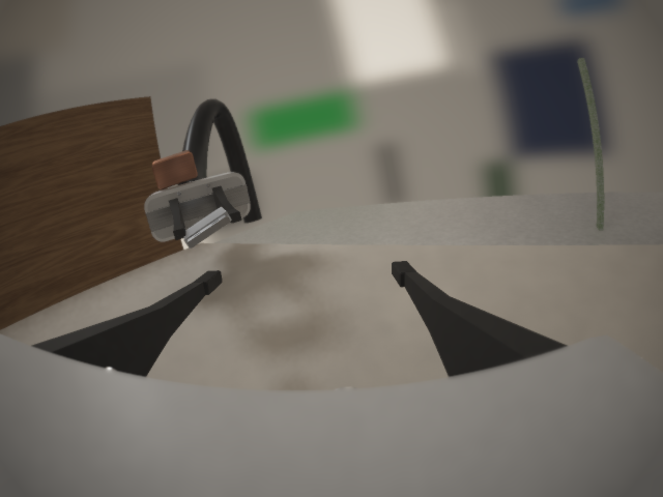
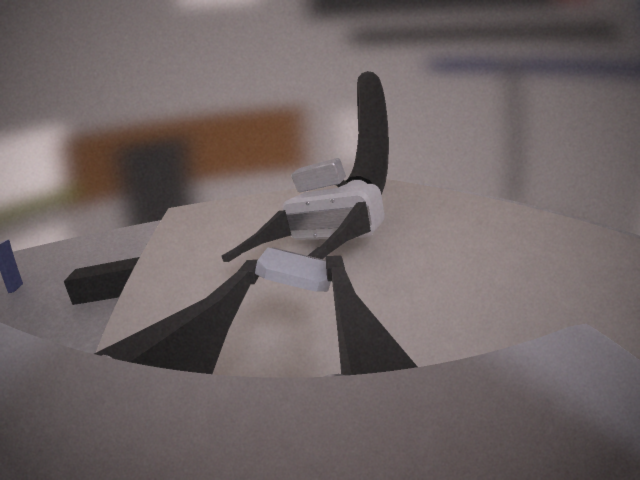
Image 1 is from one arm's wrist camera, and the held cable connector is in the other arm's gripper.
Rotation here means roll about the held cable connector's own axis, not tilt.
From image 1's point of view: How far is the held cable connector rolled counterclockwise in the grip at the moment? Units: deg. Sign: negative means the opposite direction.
17

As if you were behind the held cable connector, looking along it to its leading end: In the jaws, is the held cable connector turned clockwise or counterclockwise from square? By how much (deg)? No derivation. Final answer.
clockwise, 17 degrees

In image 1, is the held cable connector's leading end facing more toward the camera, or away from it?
toward
